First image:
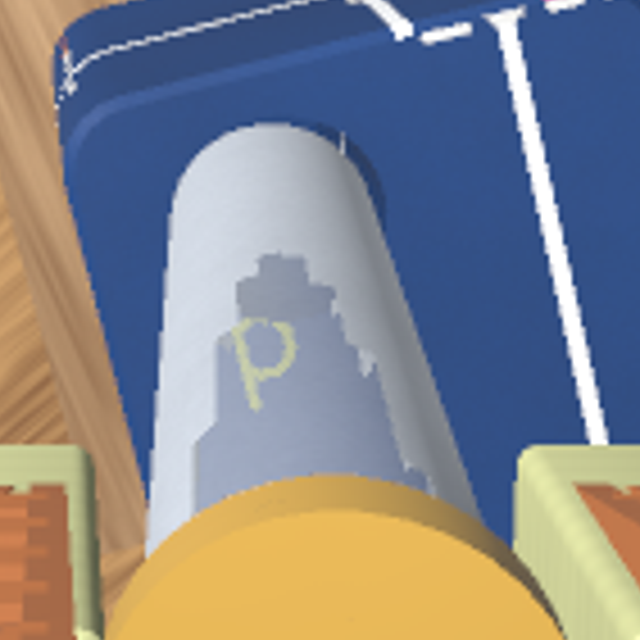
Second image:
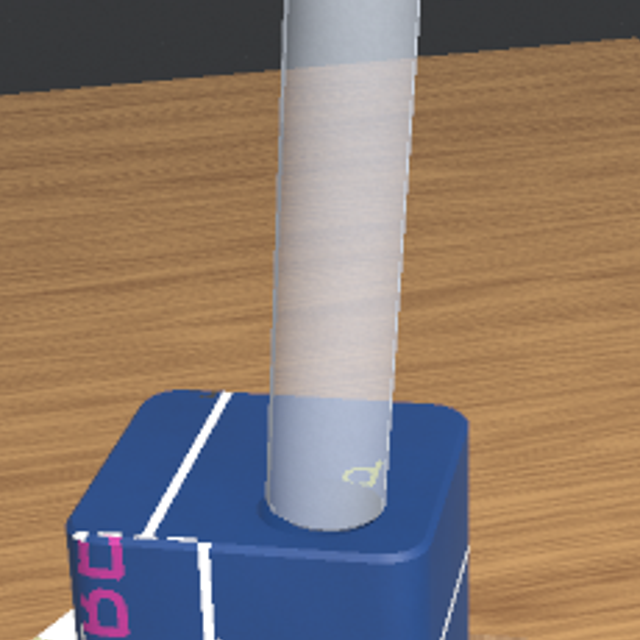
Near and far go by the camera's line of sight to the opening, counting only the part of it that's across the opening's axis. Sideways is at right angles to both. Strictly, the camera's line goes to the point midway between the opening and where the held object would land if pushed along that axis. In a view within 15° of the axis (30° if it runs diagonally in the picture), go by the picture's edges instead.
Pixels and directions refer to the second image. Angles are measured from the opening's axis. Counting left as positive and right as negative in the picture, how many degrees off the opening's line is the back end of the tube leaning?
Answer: -4°

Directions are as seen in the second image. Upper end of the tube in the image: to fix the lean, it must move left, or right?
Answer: left

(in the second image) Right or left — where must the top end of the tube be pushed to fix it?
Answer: It must be pushed to the left.

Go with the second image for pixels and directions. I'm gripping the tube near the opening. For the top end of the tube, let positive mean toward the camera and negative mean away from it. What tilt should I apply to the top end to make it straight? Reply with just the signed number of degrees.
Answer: -4

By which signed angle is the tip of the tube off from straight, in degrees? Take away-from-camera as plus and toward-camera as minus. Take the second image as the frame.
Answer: +4°

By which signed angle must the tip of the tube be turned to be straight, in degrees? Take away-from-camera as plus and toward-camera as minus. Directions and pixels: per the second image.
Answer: -4°

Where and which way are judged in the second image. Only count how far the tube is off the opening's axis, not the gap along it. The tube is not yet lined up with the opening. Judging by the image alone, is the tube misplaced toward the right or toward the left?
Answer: Toward the right

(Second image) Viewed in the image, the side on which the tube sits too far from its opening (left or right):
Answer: Right
